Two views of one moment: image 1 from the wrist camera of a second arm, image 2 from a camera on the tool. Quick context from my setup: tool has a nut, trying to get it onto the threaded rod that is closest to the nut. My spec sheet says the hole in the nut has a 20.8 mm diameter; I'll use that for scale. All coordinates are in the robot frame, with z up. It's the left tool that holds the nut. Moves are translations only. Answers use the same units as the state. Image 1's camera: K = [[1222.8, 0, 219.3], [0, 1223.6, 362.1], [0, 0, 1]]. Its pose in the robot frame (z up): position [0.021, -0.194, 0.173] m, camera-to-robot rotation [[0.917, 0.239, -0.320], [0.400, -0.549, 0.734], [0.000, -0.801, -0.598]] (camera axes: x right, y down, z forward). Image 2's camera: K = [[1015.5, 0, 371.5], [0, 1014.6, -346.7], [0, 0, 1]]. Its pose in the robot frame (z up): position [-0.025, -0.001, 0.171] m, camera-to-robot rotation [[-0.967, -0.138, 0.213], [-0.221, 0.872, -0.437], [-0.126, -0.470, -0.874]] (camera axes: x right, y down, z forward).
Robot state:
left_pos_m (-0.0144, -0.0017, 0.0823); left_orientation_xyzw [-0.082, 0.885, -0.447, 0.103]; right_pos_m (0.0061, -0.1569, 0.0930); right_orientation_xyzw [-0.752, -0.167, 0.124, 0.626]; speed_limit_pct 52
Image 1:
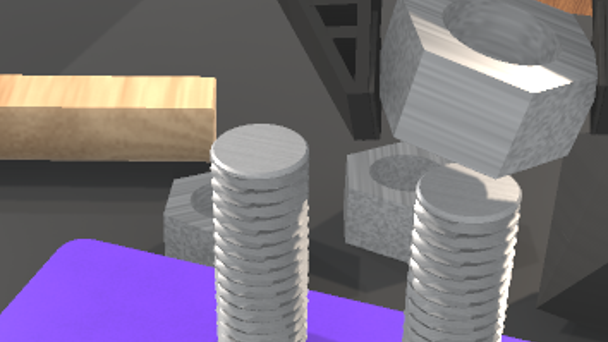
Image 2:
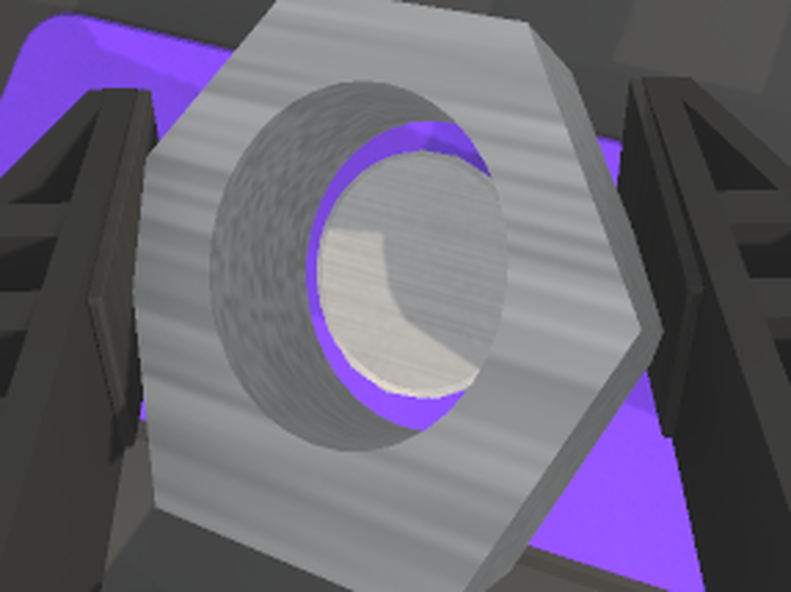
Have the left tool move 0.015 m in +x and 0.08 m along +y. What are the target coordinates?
(0.0006, 0.0783, 0.0823)
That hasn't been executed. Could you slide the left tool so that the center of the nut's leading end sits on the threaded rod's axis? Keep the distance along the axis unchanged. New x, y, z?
(-0.0128, -0.0016, 0.0823)
